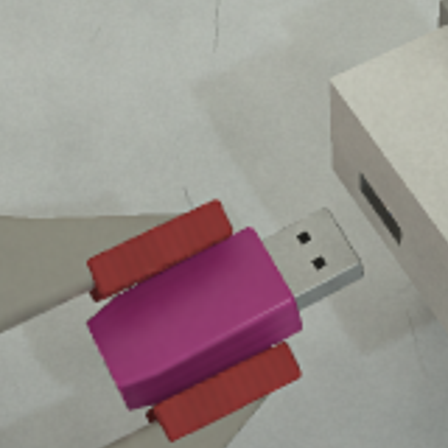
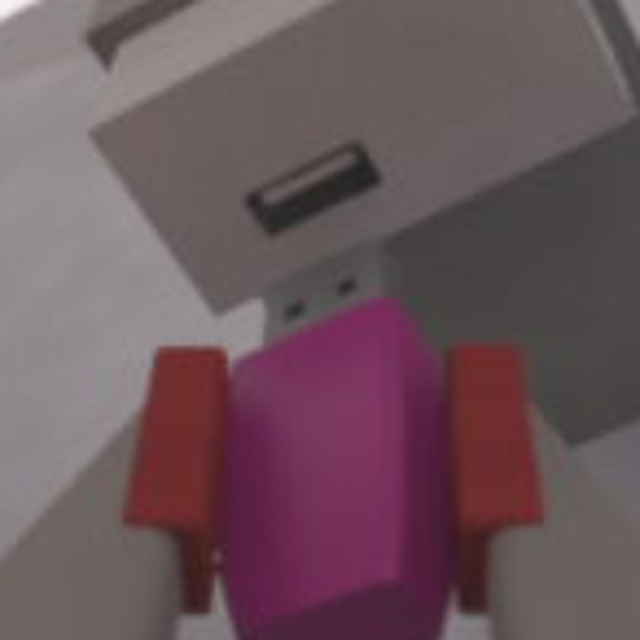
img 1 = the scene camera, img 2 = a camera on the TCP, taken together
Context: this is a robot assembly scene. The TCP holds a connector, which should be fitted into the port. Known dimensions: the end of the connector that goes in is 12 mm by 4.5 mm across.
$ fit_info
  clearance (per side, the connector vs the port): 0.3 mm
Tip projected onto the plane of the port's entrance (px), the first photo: (376, 226)
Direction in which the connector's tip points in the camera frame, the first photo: [0.88, -0.43, 0.20]
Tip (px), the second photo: (332, 275)
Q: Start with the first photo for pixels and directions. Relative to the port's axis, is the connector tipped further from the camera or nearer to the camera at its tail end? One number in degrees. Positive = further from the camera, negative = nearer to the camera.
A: 8
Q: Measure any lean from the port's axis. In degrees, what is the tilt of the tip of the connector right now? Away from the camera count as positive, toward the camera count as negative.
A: -8°
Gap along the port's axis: 5.5 mm
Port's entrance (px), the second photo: (312, 189)
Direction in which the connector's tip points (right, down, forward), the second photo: [-0.02, -0.63, 0.78]
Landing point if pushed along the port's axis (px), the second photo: (333, 246)
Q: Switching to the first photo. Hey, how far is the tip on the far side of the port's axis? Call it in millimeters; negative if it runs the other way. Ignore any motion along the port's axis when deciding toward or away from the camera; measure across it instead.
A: 6.0
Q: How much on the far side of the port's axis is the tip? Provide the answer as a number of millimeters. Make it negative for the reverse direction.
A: 6.0
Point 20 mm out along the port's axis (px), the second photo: (306, 302)
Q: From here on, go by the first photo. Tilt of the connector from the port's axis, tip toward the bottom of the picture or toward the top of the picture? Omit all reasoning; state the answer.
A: Up
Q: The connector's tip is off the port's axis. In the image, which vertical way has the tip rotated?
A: Up
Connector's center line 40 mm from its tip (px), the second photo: (338, 621)
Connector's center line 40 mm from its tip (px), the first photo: (116, 361)
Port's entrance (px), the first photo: (380, 208)
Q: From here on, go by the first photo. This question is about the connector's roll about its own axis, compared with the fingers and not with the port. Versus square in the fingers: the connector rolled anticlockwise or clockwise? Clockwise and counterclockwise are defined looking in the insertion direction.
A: Anticlockwise
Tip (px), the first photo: (345, 240)
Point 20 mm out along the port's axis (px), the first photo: (266, 263)
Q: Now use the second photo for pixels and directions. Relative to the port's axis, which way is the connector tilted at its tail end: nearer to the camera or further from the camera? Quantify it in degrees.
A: Further, 8°
